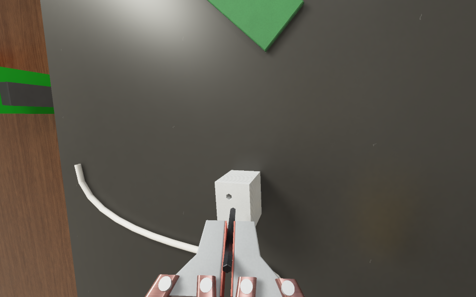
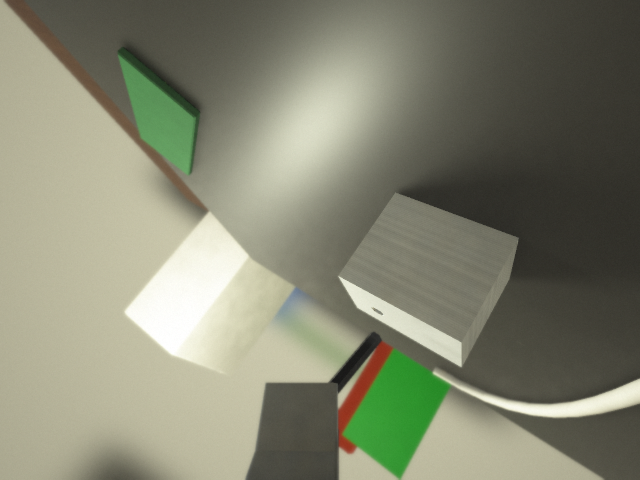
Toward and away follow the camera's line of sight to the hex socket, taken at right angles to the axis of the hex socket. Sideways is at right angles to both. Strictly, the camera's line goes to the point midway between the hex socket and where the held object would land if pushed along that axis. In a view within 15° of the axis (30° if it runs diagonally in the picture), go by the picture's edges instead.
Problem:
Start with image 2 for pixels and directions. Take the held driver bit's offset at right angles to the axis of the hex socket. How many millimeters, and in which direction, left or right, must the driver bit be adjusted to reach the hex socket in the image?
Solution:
3.3 mm, left
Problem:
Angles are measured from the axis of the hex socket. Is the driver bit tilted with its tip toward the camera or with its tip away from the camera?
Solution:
It's tilted 17.4° with its tip away from the camera.
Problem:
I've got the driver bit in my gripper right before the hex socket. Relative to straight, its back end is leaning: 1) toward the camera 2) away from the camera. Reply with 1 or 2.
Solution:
1
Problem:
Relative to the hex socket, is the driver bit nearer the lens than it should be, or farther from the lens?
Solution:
Nearer
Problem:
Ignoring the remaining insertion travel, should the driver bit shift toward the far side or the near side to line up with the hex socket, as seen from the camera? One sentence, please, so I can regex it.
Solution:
It should shift toward the far side.
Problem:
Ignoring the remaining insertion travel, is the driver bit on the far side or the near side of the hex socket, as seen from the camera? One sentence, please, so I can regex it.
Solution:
It is on the near side.
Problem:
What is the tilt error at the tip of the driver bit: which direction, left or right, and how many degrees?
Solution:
Right, 7.2°
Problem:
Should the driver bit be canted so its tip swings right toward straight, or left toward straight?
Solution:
Left
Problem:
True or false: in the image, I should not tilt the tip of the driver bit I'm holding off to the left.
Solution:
False
